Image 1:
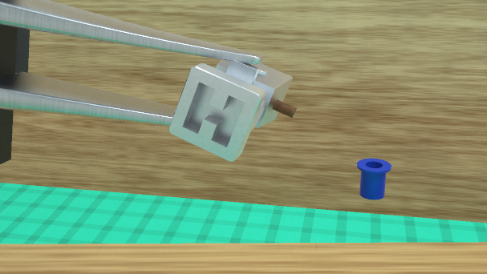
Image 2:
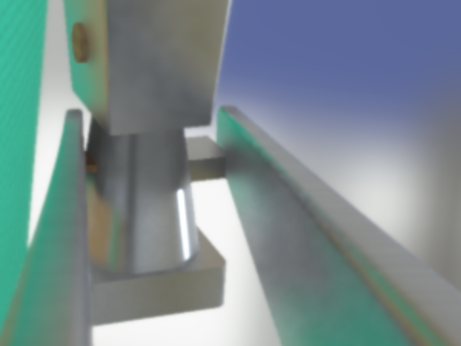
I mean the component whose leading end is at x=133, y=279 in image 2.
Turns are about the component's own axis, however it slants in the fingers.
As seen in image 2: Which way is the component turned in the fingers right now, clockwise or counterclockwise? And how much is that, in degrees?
14° counterclockwise
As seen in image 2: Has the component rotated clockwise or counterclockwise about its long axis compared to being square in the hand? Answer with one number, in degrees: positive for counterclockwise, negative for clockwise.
14
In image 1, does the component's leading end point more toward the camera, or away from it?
Toward
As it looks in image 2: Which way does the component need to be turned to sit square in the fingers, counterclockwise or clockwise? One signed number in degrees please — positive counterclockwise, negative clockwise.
-14
